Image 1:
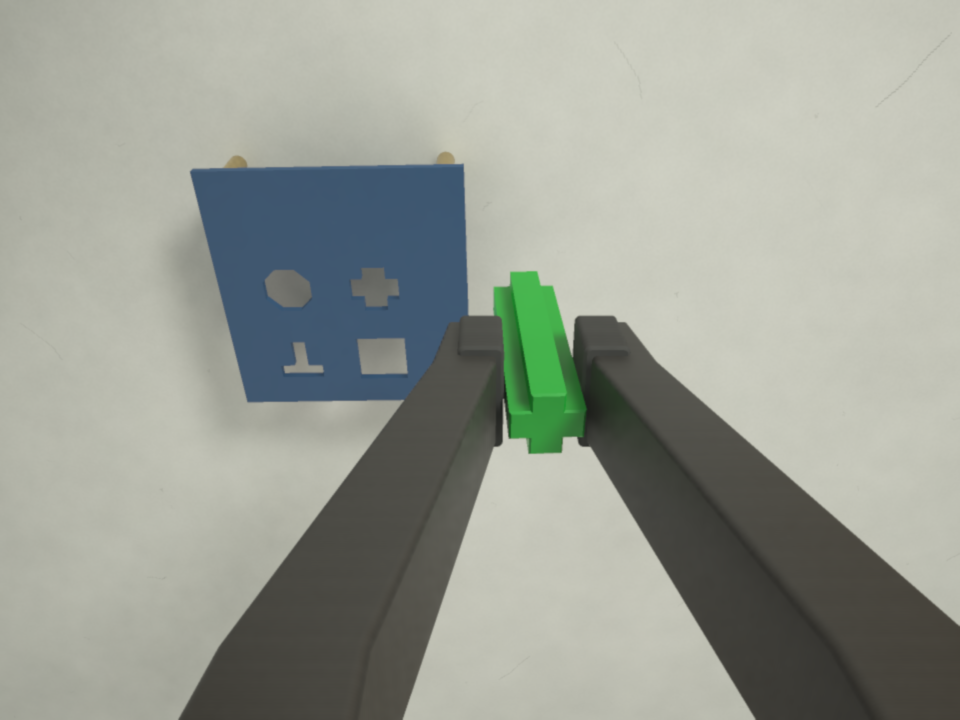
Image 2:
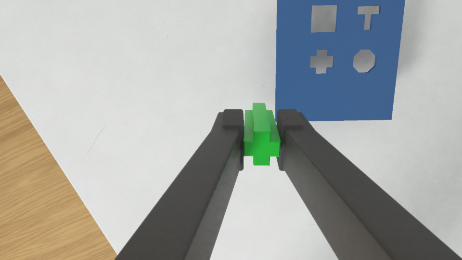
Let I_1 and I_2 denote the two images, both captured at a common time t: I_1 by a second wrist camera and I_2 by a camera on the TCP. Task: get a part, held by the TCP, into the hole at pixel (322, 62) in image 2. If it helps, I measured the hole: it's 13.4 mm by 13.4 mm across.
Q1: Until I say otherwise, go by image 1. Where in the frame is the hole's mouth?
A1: (374, 289)

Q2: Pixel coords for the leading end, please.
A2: (522, 297)

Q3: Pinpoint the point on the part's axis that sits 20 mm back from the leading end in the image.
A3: (532, 347)

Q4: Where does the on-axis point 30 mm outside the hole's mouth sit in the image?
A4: (359, 349)

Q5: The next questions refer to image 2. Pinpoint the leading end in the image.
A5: (258, 115)

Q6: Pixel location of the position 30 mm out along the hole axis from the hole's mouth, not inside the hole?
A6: (337, 67)

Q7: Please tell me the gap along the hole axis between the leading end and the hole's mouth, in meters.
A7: 0.041

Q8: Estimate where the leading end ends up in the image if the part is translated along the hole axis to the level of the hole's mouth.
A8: (253, 98)

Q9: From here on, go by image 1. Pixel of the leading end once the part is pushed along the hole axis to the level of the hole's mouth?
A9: (515, 218)

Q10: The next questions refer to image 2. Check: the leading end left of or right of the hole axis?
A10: left

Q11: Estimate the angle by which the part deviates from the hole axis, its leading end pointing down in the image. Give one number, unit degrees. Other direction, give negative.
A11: -1

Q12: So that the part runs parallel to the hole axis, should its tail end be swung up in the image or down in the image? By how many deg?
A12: 1 deg up

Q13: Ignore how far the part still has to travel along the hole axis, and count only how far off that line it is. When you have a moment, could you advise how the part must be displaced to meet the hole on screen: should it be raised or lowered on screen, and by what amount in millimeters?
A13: Raised, 21 mm

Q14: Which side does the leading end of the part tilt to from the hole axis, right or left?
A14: right

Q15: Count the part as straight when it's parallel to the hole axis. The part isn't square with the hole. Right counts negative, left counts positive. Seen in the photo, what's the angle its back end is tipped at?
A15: 2°

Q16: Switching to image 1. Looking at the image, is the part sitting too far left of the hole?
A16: No

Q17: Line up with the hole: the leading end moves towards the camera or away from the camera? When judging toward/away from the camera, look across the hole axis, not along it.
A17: away

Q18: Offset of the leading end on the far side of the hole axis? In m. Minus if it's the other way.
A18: -0.025
